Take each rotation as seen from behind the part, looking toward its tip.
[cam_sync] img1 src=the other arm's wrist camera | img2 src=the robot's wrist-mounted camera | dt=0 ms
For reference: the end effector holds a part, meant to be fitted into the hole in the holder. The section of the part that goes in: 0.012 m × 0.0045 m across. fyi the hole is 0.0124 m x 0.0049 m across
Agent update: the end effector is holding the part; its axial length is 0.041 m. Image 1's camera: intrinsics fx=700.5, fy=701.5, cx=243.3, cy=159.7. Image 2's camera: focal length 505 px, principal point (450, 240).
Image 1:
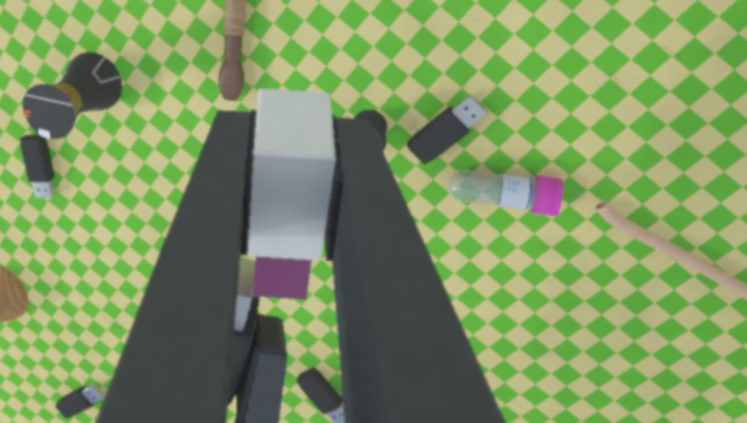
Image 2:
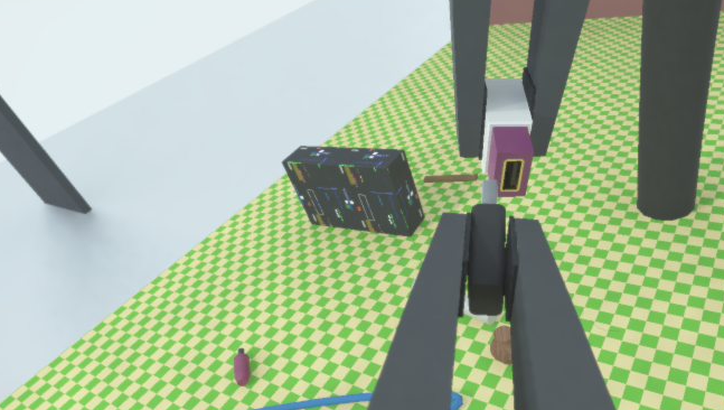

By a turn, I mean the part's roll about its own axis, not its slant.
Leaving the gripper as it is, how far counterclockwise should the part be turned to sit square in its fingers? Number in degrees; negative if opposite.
-5
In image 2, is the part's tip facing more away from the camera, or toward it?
away
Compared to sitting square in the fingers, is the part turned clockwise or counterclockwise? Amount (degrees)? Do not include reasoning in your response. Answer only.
5 degrees counterclockwise
